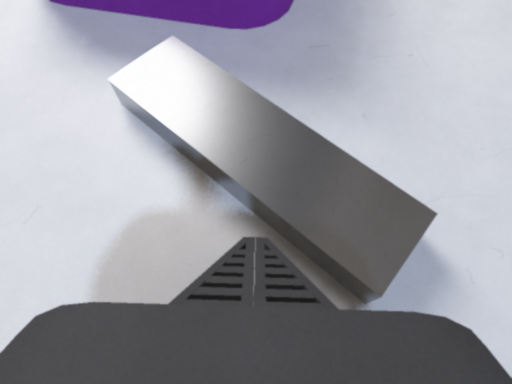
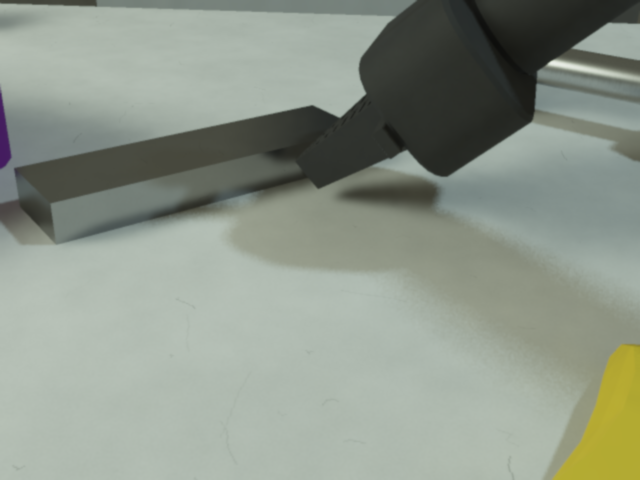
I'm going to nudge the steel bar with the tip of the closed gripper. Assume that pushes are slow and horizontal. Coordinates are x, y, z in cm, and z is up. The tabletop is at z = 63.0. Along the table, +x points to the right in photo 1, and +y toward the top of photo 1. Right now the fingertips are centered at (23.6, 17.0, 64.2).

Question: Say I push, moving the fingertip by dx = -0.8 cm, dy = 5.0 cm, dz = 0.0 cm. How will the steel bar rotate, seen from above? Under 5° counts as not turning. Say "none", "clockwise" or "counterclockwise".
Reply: none

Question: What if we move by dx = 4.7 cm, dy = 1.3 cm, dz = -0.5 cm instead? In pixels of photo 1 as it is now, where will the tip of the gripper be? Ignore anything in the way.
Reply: (360, 228)

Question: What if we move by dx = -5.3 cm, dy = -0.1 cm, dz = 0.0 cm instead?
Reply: (124, 256)
